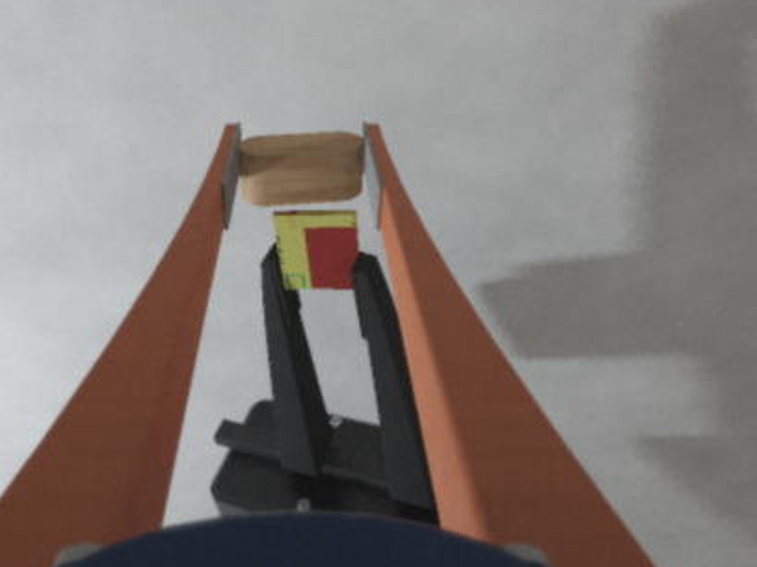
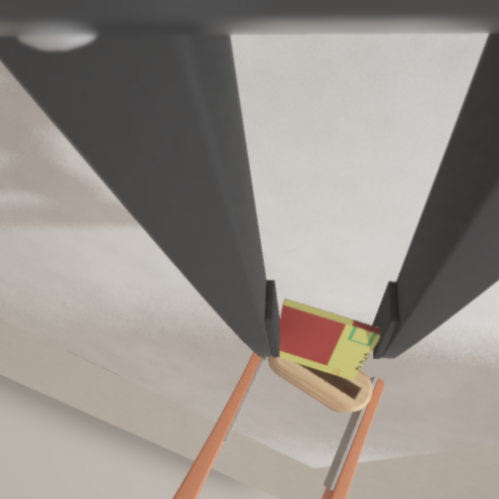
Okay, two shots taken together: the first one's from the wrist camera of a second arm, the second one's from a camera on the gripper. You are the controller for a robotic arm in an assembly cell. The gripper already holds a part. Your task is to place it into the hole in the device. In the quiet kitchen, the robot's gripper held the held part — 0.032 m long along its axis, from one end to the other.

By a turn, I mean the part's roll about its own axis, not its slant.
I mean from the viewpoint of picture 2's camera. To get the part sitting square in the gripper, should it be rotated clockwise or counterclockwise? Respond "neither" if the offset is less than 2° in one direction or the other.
Counterclockwise
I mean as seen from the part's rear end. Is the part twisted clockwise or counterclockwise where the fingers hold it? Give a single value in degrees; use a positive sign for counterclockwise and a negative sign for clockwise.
-15
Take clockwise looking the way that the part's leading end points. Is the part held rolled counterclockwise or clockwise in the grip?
Clockwise
